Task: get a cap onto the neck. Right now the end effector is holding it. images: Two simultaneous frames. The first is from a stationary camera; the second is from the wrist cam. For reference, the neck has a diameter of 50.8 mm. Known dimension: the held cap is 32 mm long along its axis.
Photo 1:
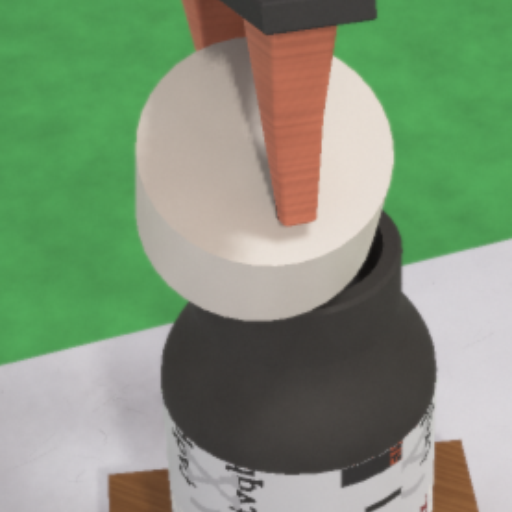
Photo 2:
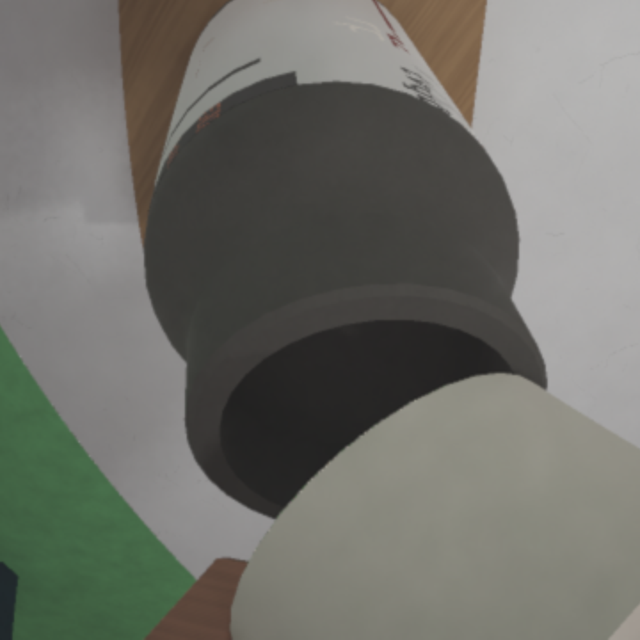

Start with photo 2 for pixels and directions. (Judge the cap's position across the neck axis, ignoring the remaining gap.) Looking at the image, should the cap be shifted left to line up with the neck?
Yes

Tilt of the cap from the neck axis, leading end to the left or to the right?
Left

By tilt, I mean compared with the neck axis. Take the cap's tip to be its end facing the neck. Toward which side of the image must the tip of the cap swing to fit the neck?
Right

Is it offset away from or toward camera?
Away

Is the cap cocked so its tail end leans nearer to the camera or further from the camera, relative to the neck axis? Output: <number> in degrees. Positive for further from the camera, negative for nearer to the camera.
1

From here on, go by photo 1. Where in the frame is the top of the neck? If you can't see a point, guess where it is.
(295, 243)

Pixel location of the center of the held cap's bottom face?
(256, 209)

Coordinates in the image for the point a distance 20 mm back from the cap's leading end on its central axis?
(262, 171)

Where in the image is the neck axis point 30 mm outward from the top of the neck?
(292, 140)

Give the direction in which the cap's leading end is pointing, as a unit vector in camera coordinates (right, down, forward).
[-0.14, 0.44, 0.89]

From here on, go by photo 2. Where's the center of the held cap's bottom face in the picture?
(411, 542)

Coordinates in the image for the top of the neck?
(374, 434)

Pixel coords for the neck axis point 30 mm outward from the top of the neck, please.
(433, 630)

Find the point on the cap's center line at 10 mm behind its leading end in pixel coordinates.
(464, 589)

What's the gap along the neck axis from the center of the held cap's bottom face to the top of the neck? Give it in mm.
12.8 mm

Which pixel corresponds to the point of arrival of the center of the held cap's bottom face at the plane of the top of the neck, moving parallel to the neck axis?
(389, 470)

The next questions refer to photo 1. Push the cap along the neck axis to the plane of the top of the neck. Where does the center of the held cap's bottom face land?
(258, 252)

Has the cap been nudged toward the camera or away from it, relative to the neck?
Toward it

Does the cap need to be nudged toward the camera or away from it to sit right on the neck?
Away from it

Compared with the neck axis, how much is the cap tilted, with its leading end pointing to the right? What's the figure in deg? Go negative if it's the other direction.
-5
